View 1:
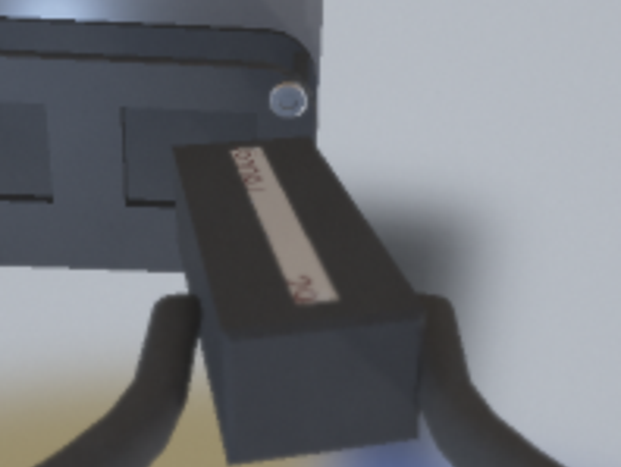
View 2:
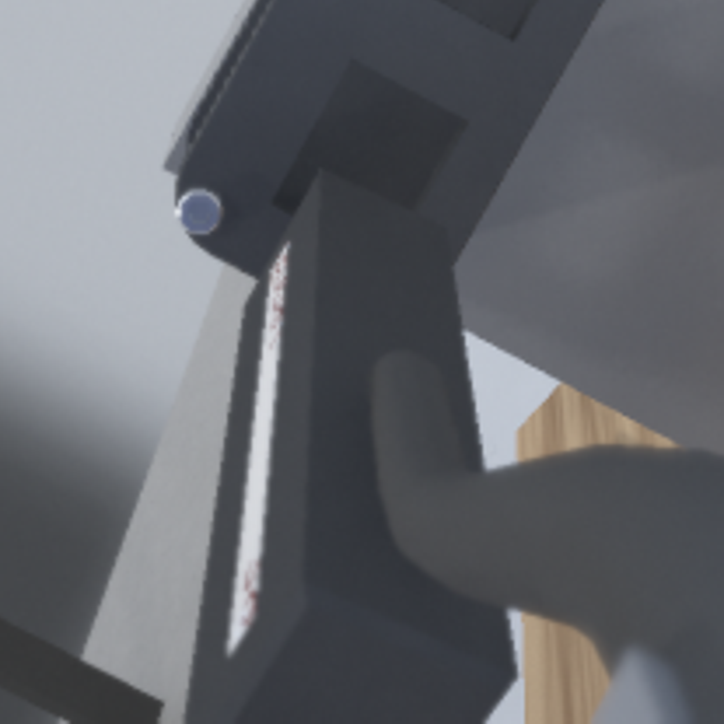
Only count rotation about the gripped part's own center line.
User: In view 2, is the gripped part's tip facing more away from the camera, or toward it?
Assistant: Away
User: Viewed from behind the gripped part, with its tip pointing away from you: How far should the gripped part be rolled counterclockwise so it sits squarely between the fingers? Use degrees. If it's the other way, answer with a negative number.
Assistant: 0
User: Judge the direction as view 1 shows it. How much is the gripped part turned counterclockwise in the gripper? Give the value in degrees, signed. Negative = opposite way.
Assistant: 0
